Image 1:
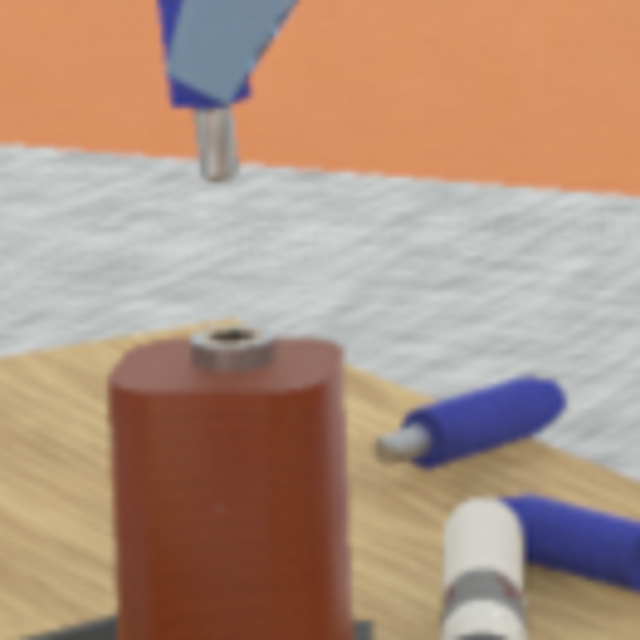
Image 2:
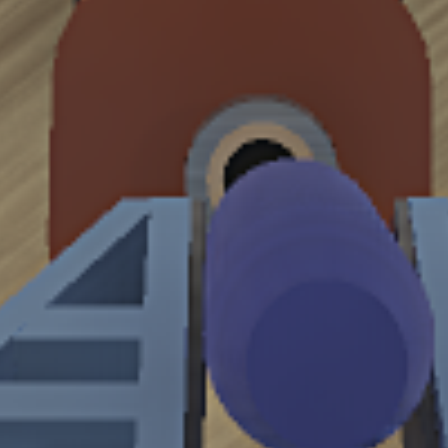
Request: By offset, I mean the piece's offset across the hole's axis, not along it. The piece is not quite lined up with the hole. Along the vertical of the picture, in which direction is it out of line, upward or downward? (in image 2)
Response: Upward

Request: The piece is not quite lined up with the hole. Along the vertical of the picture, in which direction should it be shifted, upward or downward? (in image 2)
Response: Downward

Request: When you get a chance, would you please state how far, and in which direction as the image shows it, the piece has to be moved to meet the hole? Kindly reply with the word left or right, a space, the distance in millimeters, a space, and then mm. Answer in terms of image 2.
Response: left 1 mm

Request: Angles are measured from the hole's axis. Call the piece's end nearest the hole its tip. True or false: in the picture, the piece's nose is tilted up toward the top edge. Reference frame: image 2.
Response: False

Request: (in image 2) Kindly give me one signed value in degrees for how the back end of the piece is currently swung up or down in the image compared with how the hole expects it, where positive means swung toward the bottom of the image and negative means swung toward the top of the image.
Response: -5.2°

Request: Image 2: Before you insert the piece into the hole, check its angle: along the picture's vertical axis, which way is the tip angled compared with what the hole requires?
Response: Down
